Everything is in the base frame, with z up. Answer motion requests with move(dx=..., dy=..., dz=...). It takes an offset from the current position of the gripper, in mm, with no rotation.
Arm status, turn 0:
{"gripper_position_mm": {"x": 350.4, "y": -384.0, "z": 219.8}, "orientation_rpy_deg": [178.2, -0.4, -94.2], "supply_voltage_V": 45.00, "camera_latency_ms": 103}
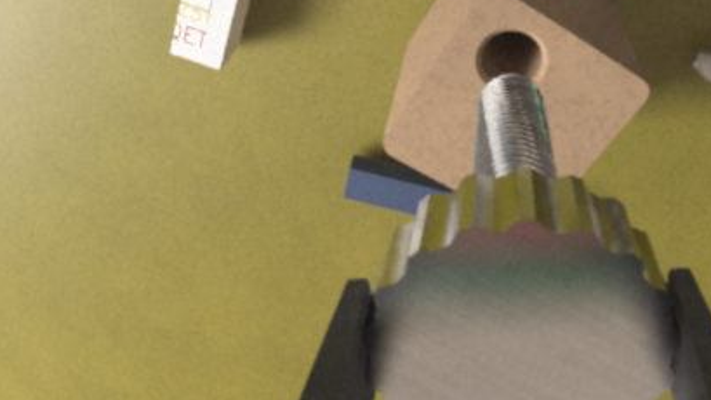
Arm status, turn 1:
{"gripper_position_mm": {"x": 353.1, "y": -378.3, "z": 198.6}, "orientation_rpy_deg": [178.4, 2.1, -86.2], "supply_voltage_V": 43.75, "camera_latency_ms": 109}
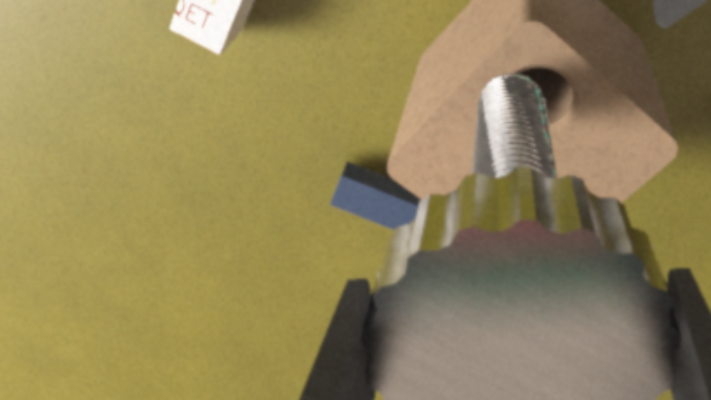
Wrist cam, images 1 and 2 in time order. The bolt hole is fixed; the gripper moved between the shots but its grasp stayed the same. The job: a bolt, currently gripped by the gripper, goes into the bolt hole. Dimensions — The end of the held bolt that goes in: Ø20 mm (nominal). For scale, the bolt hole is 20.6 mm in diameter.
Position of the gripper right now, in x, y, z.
{"x": 353.1, "y": -378.3, "z": 198.6}
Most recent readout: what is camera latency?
109 ms
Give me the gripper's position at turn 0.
{"x": 350.4, "y": -384.0, "z": 219.8}
